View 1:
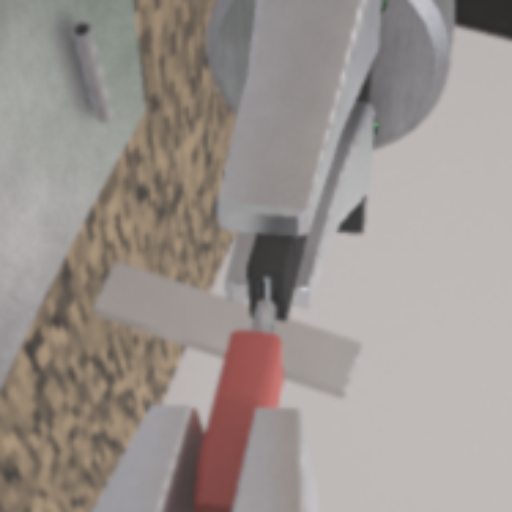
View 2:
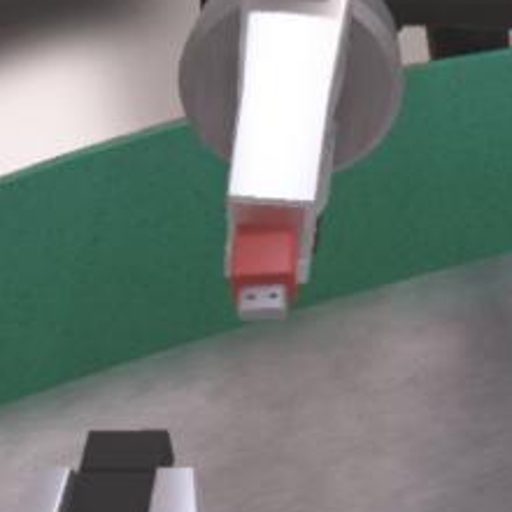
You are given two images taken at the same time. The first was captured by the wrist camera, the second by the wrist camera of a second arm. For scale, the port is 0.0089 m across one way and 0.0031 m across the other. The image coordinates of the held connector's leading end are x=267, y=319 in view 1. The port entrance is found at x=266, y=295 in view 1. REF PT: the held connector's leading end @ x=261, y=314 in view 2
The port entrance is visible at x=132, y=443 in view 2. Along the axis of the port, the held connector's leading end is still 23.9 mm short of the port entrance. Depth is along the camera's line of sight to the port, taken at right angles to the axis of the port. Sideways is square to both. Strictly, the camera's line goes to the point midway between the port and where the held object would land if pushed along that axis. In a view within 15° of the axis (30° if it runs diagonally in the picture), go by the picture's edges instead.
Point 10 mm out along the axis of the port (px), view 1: x=256, y=337
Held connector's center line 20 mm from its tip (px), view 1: x=239, y=434
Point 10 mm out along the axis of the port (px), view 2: x=142, y=396
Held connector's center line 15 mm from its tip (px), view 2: x=264, y=262
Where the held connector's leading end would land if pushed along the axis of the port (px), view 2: x=250, y=419
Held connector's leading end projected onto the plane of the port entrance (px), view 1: x=294, y=212
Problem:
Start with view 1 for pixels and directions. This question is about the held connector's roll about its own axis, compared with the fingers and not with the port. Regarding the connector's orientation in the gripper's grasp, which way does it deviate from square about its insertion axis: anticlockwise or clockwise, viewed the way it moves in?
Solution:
Clockwise
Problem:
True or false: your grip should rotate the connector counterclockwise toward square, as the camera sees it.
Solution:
True
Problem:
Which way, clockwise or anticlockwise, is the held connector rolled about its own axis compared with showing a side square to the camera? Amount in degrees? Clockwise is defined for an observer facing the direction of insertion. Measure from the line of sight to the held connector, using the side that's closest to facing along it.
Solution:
Anticlockwise, 11°
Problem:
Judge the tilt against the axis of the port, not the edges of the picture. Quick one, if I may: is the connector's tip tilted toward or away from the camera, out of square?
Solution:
Toward
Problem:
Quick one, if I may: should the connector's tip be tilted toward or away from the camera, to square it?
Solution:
Away
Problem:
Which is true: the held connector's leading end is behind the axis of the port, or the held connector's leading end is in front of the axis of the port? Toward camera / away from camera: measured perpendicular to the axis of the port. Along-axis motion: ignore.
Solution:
In front
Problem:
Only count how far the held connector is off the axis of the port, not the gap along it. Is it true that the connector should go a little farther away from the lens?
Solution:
Yes
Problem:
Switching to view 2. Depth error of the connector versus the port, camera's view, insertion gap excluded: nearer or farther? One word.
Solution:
nearer
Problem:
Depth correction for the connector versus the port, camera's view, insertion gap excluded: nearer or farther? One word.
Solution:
farther
